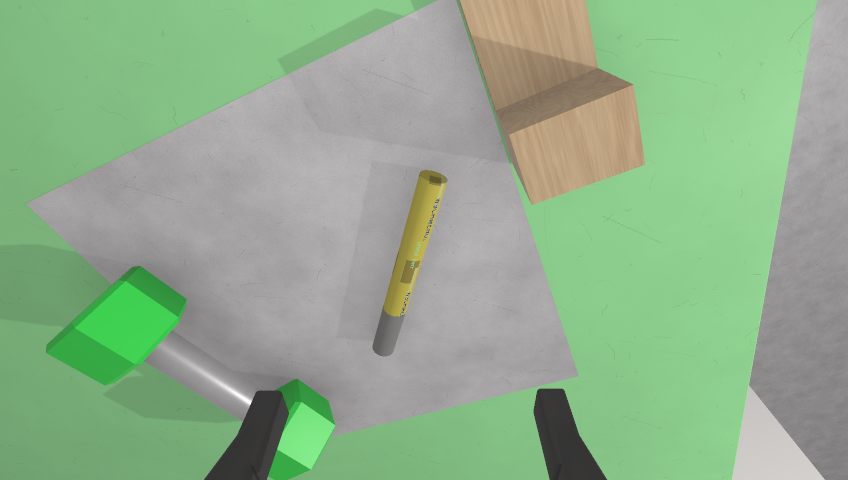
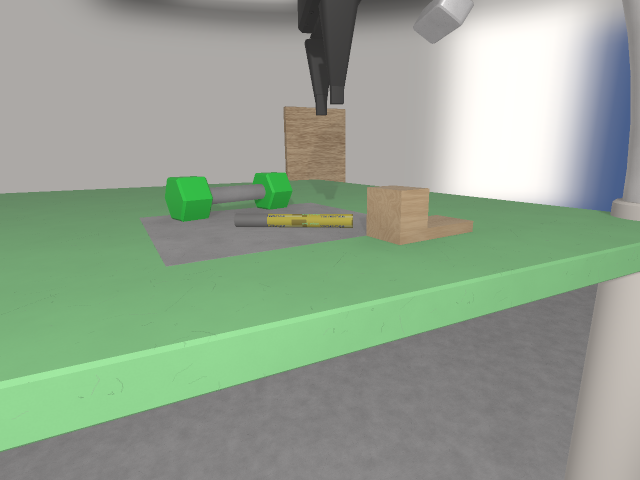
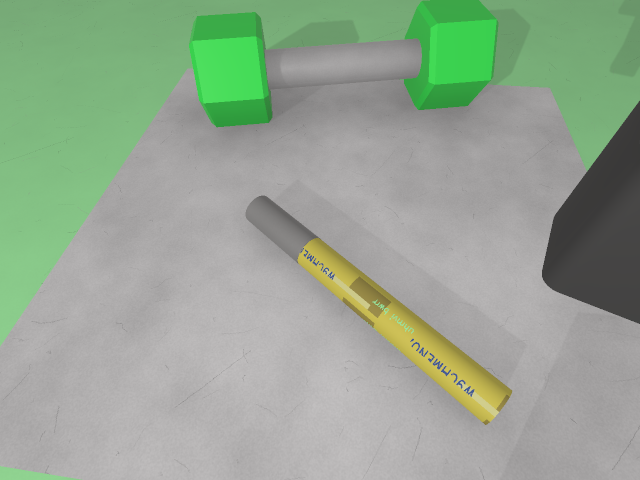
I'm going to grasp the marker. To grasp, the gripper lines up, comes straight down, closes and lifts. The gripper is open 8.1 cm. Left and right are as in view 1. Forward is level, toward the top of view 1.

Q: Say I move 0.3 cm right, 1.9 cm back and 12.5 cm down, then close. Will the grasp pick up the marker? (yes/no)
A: yes
